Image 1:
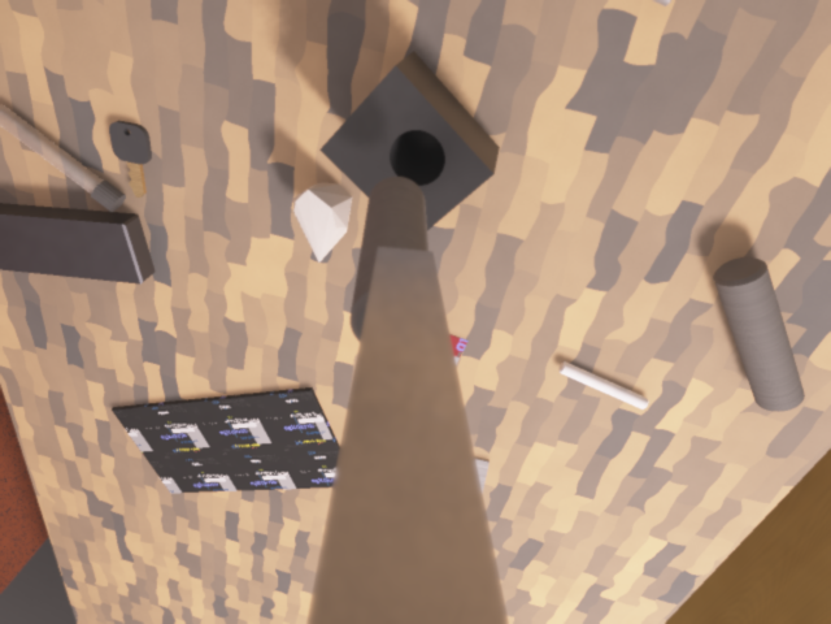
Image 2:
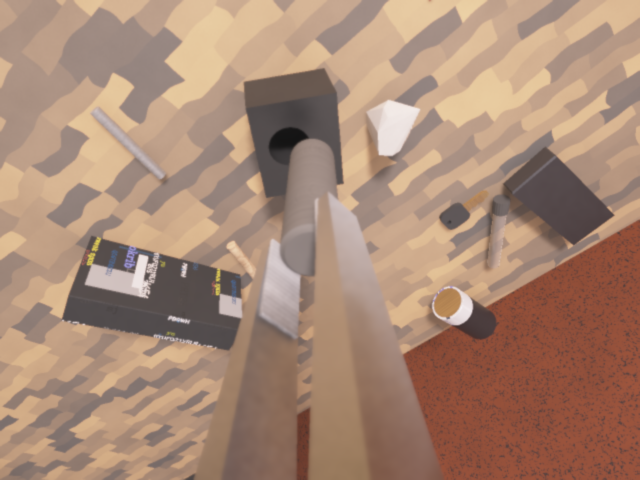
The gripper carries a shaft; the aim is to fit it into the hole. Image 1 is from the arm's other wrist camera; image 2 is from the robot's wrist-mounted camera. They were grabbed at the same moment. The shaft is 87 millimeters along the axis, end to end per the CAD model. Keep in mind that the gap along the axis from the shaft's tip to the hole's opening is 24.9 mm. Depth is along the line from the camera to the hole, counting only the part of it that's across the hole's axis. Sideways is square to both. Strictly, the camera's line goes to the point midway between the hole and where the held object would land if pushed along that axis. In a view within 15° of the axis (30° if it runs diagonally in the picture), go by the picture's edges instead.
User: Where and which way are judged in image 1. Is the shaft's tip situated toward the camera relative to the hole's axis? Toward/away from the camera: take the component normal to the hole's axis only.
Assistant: no
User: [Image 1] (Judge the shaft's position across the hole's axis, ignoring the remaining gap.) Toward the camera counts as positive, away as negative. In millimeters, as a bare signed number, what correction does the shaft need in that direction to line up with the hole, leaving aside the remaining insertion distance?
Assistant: 10.7
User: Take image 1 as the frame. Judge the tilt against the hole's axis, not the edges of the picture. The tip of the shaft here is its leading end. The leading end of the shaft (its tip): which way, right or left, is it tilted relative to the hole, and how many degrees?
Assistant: Left, 10°
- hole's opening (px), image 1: (417, 158)
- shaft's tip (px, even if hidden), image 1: (396, 202)
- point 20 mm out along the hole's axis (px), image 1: (408, 174)
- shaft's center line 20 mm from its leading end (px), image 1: (395, 223)
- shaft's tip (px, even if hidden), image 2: (312, 158)
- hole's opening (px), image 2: (289, 146)
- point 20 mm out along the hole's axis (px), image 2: (293, 164)
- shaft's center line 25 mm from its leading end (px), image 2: (312, 179)
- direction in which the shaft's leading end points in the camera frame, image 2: [0.00, -0.54, 0.84]
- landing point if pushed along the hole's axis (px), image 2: (305, 136)
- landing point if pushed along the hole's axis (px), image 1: (408, 181)
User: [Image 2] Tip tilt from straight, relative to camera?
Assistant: 9° away from the camera.
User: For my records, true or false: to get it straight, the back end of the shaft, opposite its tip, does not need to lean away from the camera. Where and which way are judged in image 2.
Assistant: False
